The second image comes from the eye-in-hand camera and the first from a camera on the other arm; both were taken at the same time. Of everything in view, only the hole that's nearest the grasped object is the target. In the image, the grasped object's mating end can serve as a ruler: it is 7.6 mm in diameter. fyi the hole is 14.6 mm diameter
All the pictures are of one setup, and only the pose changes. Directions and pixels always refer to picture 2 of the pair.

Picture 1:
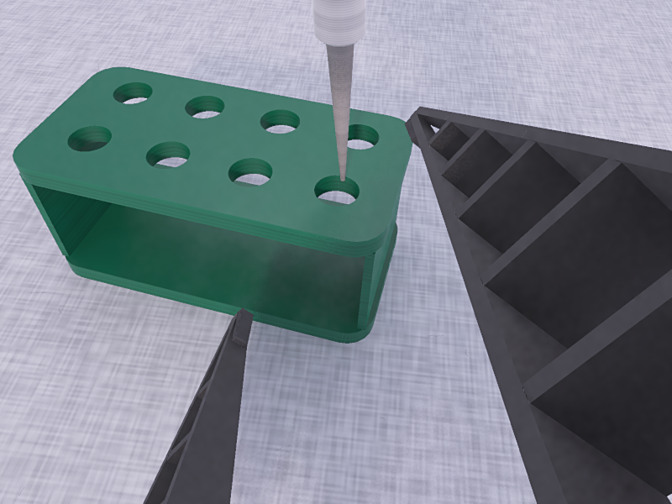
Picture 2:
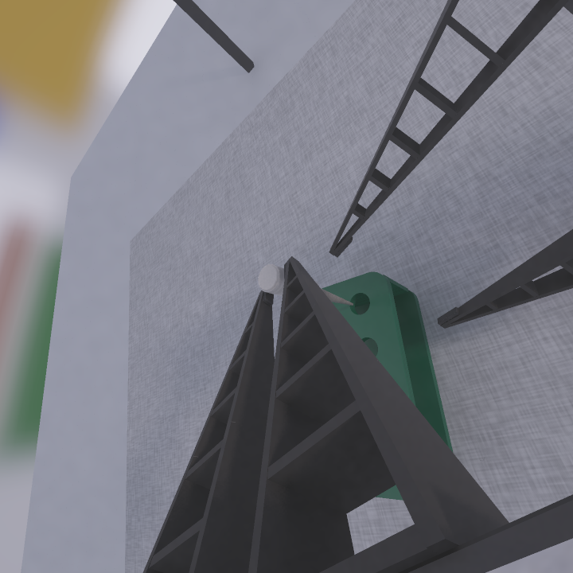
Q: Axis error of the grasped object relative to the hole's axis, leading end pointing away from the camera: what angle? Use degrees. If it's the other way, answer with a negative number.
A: 3
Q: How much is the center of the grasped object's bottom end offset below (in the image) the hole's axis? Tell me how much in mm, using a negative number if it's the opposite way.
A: 2.0
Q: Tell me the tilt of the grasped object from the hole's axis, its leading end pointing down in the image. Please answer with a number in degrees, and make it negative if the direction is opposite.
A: -1
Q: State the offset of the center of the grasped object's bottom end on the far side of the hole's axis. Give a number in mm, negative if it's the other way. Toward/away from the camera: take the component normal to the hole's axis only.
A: 4.3
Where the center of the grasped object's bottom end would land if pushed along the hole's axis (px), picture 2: [353, 304]
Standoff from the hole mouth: 0.8 mm

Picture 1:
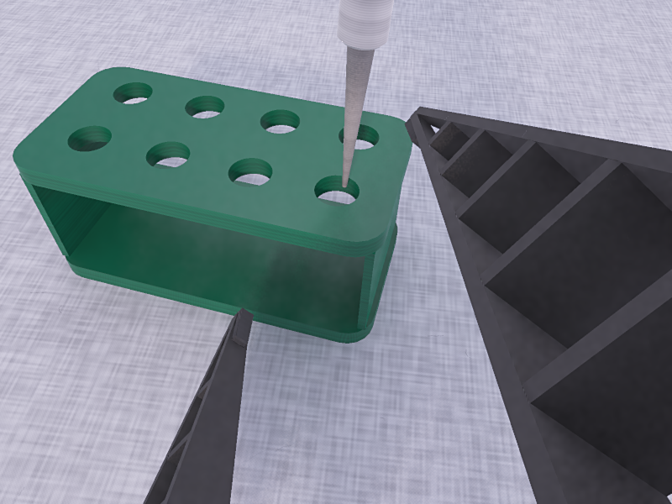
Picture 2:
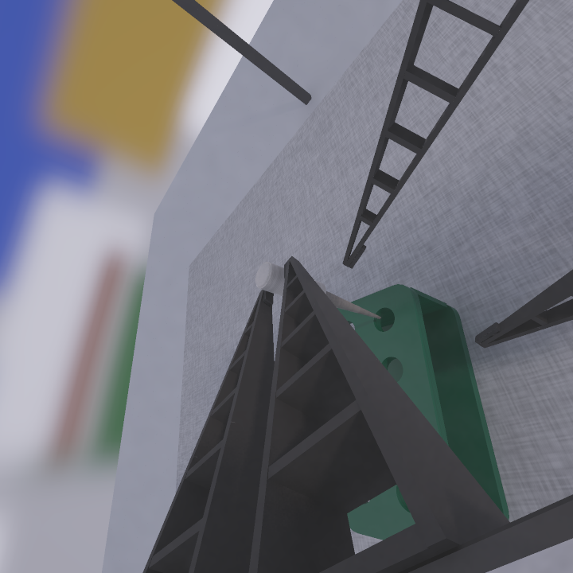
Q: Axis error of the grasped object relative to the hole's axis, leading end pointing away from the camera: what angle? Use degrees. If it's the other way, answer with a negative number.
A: -2
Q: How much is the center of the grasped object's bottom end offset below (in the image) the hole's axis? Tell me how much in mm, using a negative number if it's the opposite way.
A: -0.3
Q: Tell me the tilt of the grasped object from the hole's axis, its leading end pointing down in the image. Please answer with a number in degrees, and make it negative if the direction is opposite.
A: 1
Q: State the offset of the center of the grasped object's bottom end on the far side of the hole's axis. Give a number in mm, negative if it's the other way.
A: 3.1
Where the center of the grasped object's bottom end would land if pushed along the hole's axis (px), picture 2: [379, 317]
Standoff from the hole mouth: 0.2 mm

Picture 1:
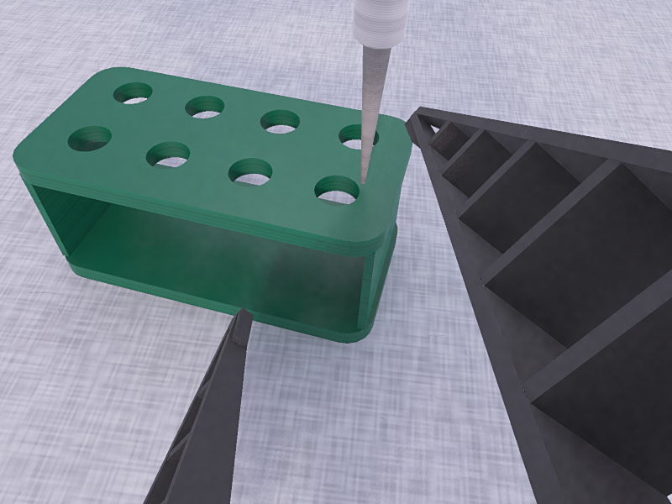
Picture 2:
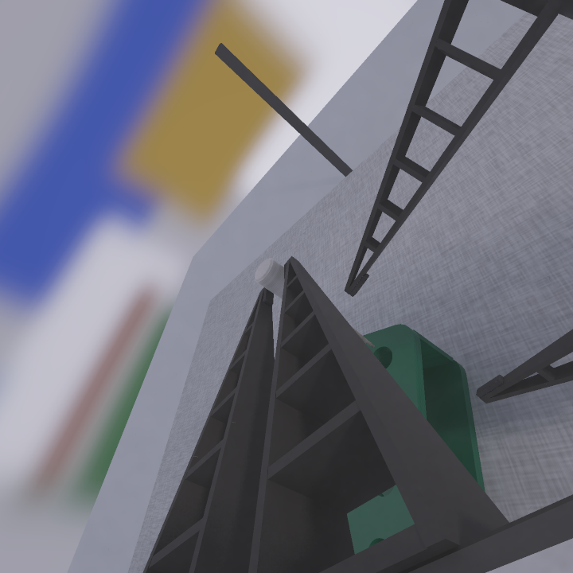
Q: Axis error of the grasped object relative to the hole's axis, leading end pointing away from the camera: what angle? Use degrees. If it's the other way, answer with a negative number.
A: 1
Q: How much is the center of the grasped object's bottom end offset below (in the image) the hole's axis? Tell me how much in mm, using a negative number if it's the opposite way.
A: -3.6
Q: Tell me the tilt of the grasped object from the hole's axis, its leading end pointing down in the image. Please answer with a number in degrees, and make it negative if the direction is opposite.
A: 2
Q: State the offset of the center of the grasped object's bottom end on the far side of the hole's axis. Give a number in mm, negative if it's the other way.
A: 7.7
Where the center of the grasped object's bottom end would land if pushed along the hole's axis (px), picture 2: [376, 348]
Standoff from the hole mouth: 2.4 mm
